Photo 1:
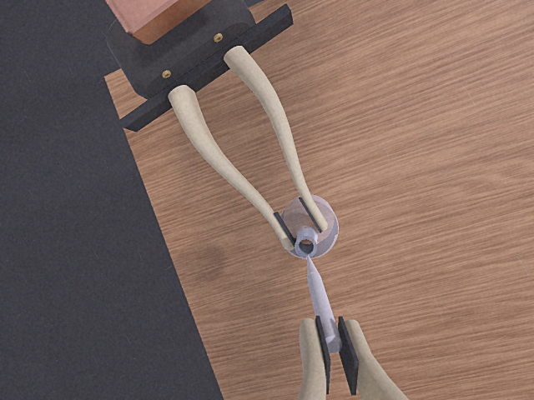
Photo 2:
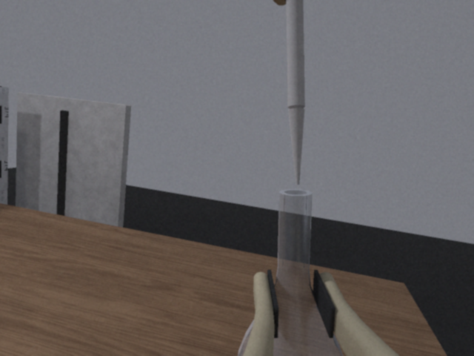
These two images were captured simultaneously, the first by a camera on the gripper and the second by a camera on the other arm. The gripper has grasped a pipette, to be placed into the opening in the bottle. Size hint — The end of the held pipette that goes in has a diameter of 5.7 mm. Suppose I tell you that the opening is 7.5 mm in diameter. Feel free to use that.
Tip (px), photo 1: (307, 256)
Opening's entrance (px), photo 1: (305, 246)
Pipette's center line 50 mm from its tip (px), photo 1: (321, 306)
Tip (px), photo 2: (297, 184)
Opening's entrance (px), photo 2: (295, 192)
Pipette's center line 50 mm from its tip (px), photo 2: (295, 40)
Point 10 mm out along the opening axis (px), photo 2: (296, 162)
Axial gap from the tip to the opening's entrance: 2 mm
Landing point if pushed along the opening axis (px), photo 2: (297, 189)
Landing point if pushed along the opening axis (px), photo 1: (308, 255)
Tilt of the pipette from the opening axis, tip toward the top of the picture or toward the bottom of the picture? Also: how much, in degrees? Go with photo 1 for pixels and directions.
Up, 8.4 degrees
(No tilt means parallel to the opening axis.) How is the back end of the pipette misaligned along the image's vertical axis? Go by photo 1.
Tilted down
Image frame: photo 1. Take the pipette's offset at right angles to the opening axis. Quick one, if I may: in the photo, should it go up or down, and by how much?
Up, 4 mm
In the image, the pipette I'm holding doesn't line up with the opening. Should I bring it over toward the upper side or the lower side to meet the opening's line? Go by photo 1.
upper
